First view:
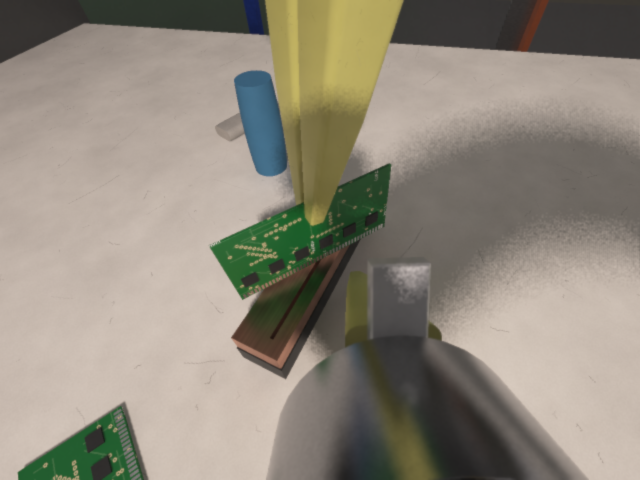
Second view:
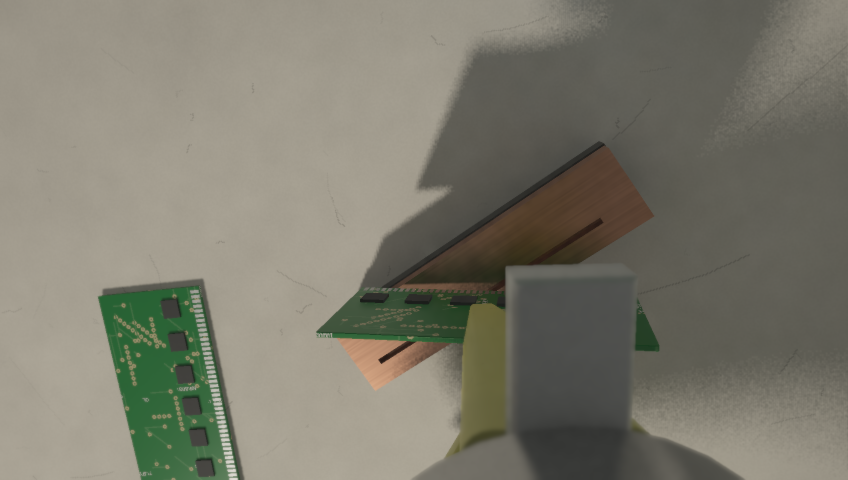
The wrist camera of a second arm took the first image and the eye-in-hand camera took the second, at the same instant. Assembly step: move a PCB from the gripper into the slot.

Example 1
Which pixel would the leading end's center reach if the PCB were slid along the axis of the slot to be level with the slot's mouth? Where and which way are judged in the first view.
(317, 263)
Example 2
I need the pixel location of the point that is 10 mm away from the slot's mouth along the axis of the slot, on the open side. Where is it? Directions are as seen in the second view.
(483, 303)
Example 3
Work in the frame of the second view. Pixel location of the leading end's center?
(493, 292)
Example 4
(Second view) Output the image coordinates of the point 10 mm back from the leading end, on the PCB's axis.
(491, 301)
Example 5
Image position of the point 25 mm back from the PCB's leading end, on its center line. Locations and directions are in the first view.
(312, 230)
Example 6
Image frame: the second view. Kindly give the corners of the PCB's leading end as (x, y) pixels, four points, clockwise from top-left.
(368, 287), (628, 294), (628, 299), (368, 291)
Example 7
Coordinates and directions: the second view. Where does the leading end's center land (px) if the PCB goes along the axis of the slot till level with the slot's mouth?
(494, 290)
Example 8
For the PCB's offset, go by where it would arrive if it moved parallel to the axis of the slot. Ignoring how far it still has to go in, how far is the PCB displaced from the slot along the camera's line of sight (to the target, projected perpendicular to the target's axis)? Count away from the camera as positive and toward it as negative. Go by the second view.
-2.0 mm
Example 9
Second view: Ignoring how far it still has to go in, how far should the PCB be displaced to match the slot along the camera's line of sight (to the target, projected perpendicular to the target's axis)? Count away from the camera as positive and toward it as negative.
+2.0 mm
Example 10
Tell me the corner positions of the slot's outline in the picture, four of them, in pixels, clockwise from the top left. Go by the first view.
(344, 215), (347, 216), (275, 336), (271, 334)
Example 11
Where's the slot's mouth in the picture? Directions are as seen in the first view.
(314, 267)
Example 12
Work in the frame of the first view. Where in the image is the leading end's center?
(317, 260)
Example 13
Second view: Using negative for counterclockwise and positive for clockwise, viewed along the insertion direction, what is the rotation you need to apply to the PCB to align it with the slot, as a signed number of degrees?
-34°
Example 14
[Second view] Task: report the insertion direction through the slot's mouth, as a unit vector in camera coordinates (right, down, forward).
[0.15, -0.20, 0.97]
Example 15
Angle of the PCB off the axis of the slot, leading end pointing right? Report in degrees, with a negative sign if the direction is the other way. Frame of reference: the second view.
2
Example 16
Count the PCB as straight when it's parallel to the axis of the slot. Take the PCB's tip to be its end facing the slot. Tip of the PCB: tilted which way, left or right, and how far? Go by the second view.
2° to the right
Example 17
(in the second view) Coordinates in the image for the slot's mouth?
(485, 294)
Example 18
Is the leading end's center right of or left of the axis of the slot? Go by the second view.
right
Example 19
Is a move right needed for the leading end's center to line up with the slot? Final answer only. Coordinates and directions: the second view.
no
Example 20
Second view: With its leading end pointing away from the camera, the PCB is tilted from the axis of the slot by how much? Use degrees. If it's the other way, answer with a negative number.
0
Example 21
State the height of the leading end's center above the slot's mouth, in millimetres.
3.3 mm
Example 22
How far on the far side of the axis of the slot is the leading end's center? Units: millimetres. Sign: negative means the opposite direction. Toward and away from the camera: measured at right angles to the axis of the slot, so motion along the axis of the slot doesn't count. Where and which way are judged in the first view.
2.5
